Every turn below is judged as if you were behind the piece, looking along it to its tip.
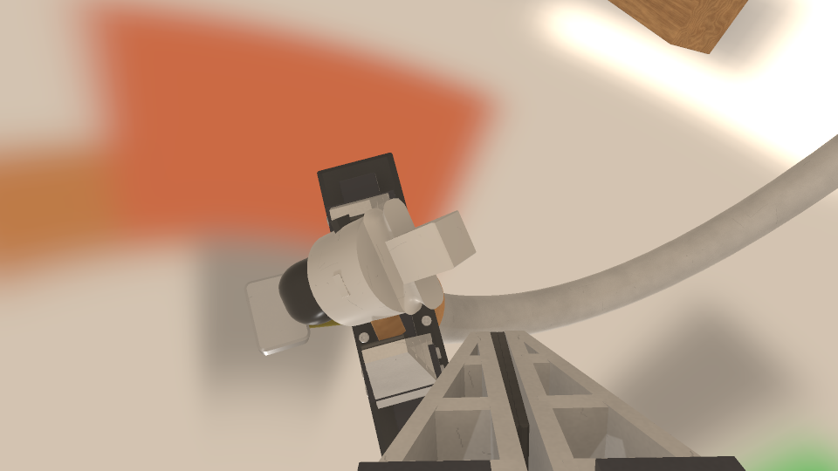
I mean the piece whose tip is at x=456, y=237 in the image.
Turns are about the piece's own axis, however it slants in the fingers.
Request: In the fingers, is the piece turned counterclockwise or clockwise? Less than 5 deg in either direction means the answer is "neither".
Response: Clockwise
